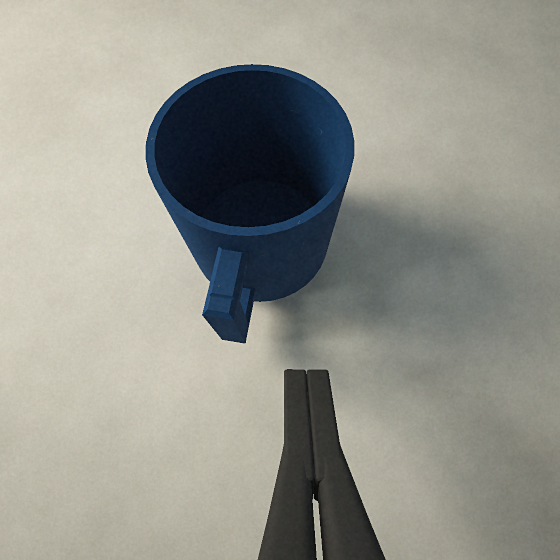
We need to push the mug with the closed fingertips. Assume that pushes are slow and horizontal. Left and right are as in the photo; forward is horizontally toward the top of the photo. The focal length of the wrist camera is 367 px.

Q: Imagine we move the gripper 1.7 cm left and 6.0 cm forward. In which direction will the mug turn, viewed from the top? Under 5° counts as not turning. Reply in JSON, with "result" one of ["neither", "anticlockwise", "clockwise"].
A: {"result": "neither"}
